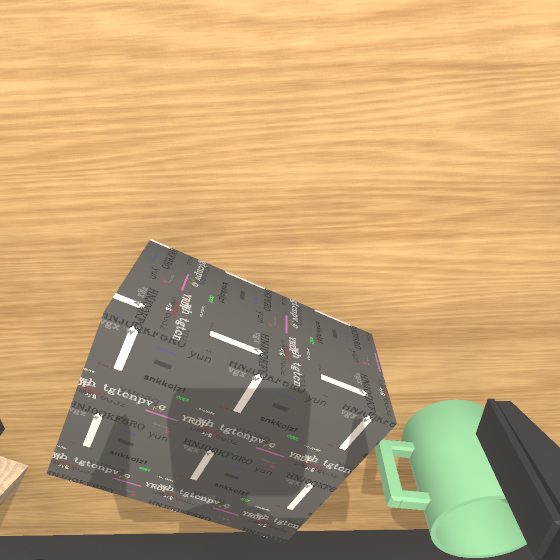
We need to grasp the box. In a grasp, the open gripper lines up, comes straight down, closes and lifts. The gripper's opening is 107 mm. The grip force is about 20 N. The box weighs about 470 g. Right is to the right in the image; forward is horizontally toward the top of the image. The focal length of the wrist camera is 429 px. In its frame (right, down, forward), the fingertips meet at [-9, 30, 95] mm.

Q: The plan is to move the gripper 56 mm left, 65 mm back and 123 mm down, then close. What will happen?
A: It slips out as the fingers close.

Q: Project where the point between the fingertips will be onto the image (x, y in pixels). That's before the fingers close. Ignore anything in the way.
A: [163, 321]

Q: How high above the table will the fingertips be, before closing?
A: 59 mm

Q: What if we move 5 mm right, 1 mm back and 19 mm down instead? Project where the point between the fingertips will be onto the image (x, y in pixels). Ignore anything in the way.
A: [264, 360]

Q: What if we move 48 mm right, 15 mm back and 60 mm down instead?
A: [390, 314]

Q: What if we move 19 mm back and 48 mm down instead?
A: [254, 344]

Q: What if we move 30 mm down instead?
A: [248, 331]

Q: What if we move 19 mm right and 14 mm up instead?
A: [327, 472]

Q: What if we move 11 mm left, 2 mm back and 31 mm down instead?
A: [209, 334]

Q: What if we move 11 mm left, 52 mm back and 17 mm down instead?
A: [215, 486]
